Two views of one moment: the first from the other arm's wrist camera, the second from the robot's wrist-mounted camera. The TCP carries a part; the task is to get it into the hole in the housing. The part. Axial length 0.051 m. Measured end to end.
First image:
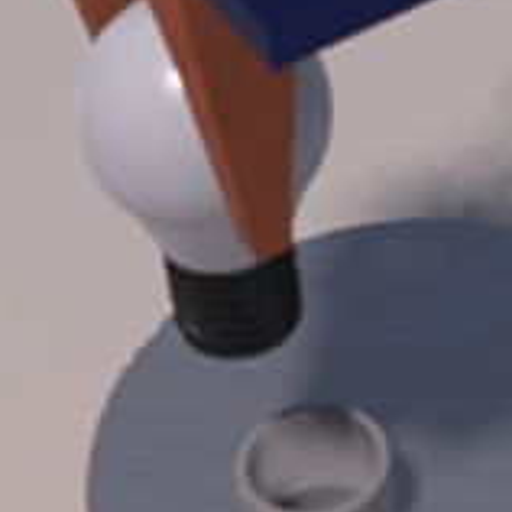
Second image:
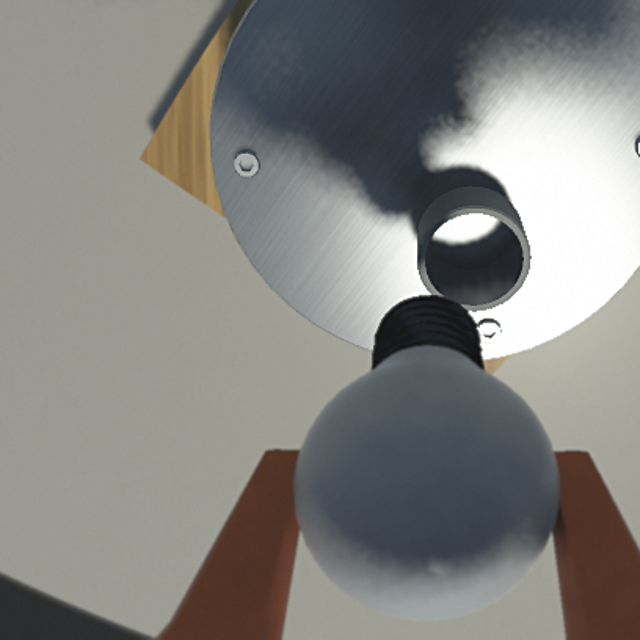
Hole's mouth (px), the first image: (312, 459)
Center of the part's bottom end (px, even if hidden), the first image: (240, 316)
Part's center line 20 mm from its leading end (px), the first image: (221, 207)
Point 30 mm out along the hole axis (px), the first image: (290, 309)
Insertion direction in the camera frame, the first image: [-0.01, 0.75, 0.66]
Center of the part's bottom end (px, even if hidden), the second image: (427, 340)
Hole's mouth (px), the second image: (474, 261)
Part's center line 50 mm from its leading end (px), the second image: (425, 576)
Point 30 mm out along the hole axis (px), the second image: (485, 340)
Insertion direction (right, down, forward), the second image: [0.06, -0.39, 0.92]
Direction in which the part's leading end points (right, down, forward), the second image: [0.06, -0.39, 0.92]
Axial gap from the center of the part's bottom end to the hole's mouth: 23 mm
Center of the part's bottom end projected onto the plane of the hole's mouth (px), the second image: (428, 279)
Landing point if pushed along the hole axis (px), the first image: (260, 432)
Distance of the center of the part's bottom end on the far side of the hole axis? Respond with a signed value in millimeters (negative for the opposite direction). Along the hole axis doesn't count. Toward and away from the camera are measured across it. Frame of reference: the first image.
7
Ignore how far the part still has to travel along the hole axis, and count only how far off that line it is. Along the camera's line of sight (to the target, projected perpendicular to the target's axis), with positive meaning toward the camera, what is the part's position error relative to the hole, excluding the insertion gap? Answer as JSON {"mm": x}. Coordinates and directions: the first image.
{"mm": -7}
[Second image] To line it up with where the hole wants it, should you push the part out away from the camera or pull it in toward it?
Pull in
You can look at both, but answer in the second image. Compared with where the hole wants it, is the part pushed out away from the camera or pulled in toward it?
Pushed out
